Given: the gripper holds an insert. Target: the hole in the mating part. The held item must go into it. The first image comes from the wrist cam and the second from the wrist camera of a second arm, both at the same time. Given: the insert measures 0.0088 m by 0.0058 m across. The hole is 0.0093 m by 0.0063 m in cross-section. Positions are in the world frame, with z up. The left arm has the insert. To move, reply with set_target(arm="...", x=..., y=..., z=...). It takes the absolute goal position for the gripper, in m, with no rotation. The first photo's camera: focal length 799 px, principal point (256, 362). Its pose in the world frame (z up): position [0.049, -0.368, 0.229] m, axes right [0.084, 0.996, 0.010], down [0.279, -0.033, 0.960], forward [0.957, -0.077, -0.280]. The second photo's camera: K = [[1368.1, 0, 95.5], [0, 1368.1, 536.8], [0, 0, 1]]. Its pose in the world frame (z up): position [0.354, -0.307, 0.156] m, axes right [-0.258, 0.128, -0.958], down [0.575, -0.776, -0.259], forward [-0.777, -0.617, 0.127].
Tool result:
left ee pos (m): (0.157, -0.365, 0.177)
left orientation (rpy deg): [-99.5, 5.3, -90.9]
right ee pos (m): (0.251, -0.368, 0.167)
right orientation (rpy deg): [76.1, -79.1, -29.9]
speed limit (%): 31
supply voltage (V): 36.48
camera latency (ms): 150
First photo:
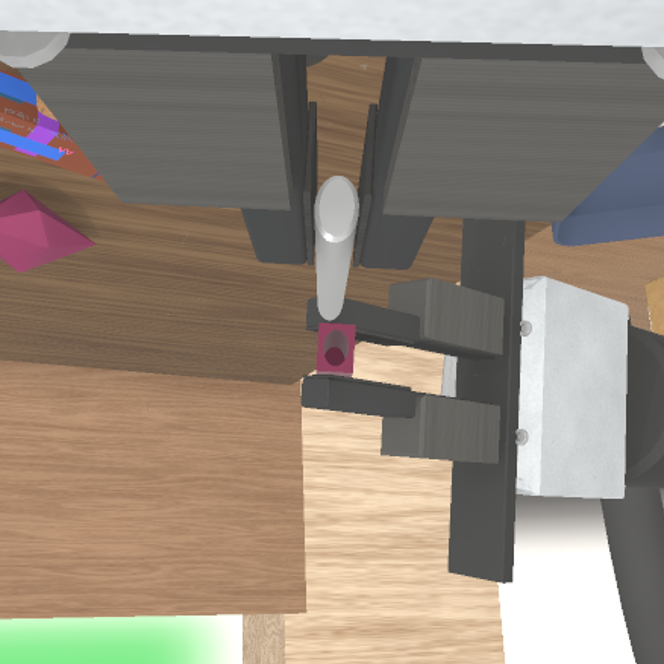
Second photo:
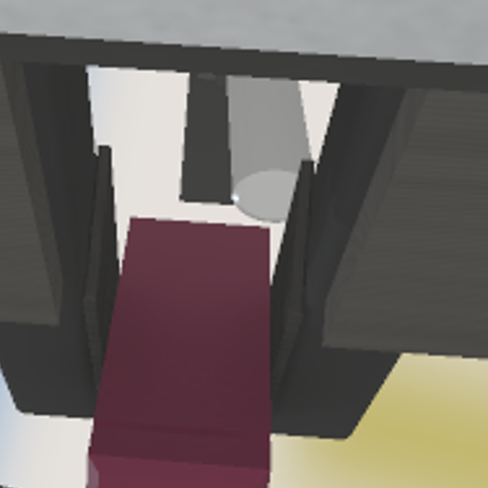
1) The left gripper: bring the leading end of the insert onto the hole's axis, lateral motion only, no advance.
set_target(arm="left", x=0.158, y=-0.364, z=0.185)
